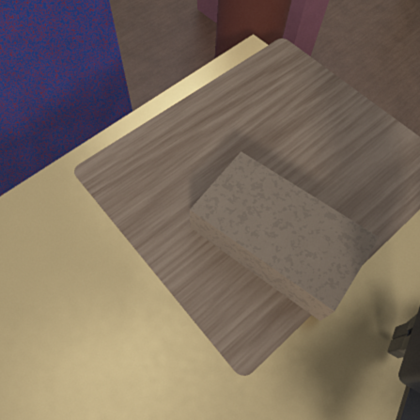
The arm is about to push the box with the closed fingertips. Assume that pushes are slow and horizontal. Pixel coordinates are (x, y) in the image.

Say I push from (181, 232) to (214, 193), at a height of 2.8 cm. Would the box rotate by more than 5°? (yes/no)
yes
